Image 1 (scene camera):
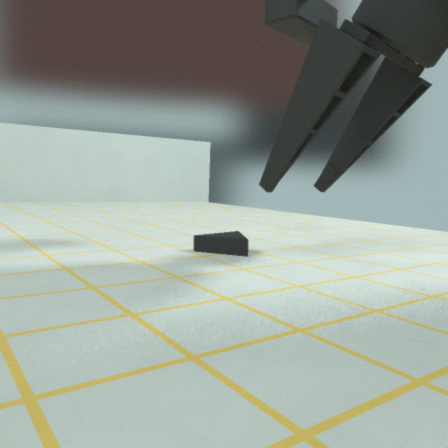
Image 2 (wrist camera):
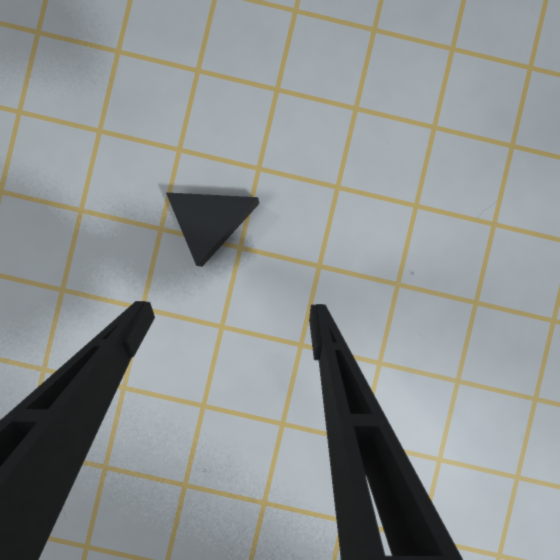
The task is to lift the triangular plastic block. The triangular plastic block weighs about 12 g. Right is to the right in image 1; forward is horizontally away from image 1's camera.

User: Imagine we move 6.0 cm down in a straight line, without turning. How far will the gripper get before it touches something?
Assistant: About 5.0 cm
